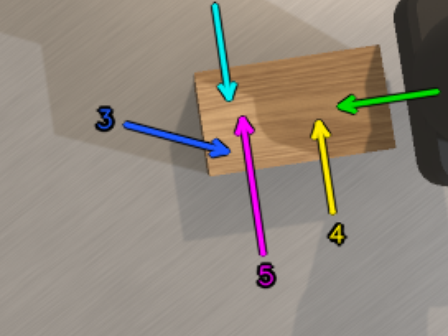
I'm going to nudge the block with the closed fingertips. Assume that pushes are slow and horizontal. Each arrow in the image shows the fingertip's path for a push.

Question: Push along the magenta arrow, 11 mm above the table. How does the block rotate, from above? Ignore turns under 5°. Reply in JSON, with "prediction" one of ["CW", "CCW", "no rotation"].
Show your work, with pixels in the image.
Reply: The push goes from [263, 253] to [242, 119].
In the image, it goes mostly up.
The center of mass is at [288, 113]. Projected to the push's height, it's at [284, 114].
The push's line passes left of the center of mass.
Pushing up, left of the center of mass, turns it clockwise.
Answer: {"prediction": "CW"}
